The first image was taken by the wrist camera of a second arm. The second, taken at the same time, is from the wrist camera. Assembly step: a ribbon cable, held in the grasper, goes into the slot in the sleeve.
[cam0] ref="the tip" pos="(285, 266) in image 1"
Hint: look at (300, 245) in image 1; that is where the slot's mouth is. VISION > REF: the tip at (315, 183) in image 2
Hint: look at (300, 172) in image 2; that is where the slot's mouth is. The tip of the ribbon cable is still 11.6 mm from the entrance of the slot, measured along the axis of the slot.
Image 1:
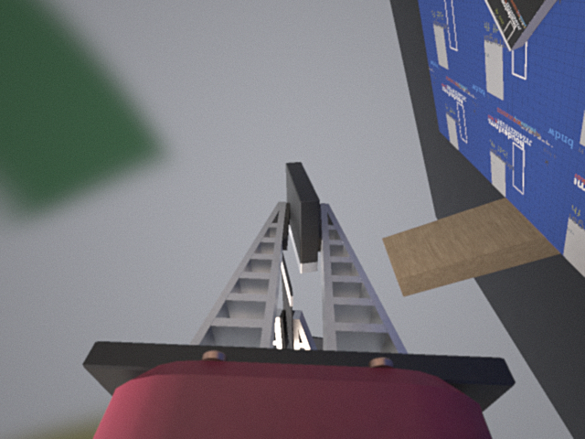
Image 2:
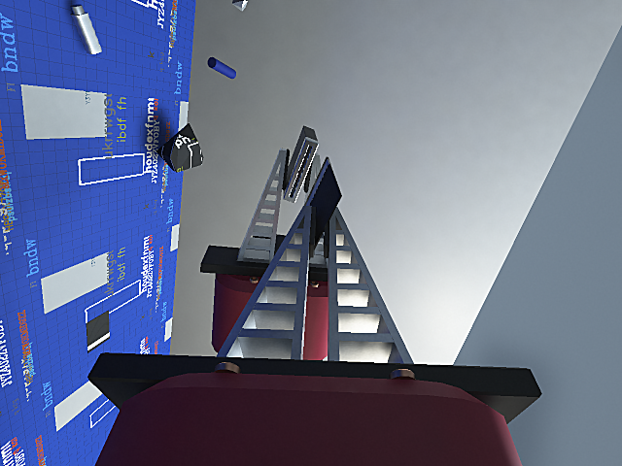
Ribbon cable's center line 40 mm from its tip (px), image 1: (287, 325)
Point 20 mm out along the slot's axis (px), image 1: (301, 280)
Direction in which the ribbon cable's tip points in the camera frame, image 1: [0.00, -0.85, -0.52]
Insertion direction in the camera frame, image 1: [0.00, -0.85, -0.52]
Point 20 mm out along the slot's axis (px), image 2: (301, 187)
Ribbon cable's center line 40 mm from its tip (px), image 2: (322, 223)
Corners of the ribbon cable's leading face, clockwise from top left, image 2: (326, 156), (328, 157), (304, 208), (302, 207)
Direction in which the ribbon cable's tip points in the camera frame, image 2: [-0.08, -0.48, 0.87]
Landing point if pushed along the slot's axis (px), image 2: (313, 175)
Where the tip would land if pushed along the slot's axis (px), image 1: (284, 246)

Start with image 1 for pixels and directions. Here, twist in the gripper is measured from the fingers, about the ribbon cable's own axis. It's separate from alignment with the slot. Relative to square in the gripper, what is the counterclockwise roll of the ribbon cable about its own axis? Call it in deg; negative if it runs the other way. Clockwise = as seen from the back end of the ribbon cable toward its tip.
-22

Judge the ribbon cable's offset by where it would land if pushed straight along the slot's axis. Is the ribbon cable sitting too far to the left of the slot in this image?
Yes

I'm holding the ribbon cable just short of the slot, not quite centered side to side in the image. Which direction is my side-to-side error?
Leftward.

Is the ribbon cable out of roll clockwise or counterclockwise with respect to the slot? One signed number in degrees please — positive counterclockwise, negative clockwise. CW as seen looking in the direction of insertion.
-2

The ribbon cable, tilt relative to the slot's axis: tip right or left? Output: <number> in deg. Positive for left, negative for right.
0

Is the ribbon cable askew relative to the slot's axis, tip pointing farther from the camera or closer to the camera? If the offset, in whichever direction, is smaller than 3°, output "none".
none

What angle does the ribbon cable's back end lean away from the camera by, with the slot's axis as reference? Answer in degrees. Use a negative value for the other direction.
0
